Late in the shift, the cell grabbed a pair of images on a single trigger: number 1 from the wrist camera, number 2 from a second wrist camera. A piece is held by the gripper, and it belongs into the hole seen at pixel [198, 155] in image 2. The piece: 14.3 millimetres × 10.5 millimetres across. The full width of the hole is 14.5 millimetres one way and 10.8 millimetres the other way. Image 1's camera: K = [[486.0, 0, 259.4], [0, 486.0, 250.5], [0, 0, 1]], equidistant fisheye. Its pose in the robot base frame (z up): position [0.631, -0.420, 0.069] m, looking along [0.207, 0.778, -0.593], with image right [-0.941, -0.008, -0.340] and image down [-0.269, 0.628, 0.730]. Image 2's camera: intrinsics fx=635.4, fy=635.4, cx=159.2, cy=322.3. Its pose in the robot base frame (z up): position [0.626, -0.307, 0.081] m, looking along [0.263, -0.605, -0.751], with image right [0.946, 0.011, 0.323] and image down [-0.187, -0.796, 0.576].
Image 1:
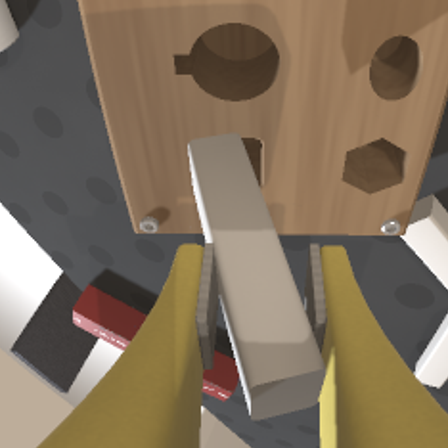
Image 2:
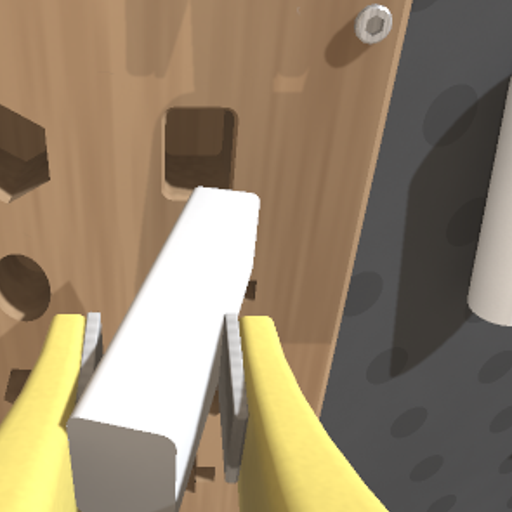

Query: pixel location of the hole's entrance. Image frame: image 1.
x=238, y=164

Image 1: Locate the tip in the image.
x=216, y=163

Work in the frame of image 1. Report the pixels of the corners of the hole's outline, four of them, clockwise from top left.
x=212, y=139, x=261, y=139, x=261, y=188, x=216, y=187

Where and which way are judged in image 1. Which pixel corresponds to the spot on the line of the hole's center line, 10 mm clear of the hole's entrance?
x=236, y=195

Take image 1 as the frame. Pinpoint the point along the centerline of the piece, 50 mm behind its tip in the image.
x=285, y=393

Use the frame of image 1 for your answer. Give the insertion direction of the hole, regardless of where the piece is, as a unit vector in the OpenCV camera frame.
[0.01, -0.78, 0.63]

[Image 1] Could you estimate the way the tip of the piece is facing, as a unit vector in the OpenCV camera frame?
[-0.25, -0.76, 0.60]

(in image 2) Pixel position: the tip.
x=222, y=231

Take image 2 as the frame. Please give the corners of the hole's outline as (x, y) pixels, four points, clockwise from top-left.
x=165, y=110, x=235, y=111, x=228, y=197, x=164, y=197

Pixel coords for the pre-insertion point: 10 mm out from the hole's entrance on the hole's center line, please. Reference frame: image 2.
x=201, y=182

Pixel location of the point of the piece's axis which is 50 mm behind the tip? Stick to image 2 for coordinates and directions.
x=124, y=473

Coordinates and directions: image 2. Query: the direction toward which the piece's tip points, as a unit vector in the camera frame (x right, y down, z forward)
[0.27, -0.58, 0.77]

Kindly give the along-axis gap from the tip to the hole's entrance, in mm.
9.5 mm

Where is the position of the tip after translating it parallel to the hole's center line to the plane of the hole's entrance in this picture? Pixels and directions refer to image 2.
x=218, y=204

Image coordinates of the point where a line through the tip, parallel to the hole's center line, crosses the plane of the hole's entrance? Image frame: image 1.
x=219, y=135

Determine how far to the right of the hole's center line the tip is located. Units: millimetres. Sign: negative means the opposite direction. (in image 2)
2.3

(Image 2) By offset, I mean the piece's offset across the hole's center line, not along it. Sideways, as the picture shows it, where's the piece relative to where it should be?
Too far right

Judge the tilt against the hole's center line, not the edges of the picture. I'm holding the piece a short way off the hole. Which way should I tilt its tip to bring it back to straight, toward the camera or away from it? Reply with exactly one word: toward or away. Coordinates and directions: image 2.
toward

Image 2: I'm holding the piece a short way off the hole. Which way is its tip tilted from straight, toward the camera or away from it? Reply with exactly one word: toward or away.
away

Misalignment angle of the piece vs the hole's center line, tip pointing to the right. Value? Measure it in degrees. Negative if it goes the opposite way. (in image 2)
15

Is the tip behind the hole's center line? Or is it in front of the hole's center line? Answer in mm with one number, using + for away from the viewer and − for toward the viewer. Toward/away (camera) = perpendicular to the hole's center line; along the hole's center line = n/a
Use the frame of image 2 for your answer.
9.0

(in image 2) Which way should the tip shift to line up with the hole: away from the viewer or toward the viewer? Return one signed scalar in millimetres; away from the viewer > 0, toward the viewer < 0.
-9.0
